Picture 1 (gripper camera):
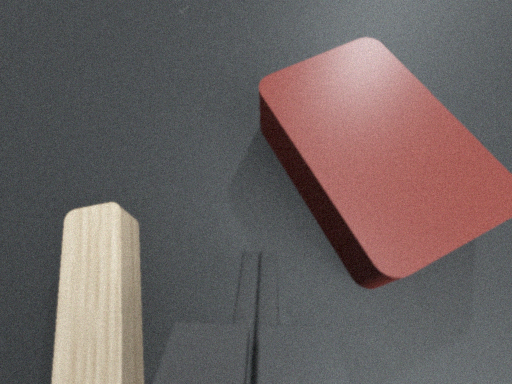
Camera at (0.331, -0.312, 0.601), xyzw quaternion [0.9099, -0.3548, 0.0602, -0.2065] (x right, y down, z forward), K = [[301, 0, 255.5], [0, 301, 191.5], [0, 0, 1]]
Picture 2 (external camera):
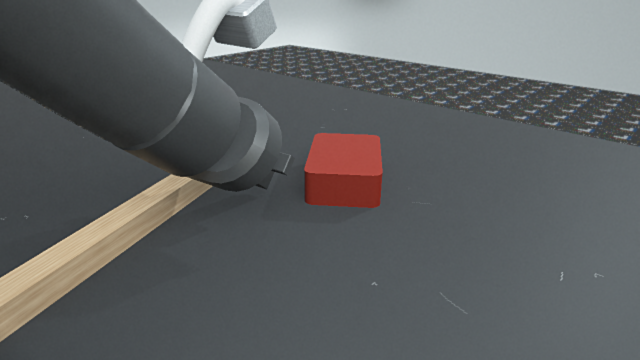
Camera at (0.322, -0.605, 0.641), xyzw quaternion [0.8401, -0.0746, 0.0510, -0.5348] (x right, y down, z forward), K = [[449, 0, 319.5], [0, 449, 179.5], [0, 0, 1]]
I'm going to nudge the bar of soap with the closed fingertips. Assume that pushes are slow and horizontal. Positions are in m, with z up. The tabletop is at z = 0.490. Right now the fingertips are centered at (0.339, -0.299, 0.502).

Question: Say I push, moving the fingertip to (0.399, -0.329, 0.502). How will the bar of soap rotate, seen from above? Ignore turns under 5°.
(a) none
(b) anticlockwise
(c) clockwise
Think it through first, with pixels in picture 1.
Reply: The push goes from (260, 277) to (449, 221).
In picture 1, it goes mostly right.
The center of mass is at (367, 153).
The push's line passes below the center of mass.
Pushing right, below the center of mass, turns it counterclockwise.
Answer: b

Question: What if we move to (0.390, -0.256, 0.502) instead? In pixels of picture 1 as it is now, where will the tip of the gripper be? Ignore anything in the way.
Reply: (280, 112)
